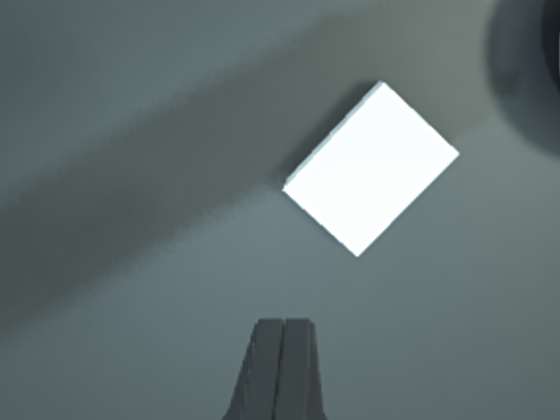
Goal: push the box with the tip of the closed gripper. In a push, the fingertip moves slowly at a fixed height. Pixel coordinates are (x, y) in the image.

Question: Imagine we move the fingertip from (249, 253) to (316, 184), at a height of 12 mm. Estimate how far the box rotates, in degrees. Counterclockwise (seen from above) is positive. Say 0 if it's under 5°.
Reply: -13
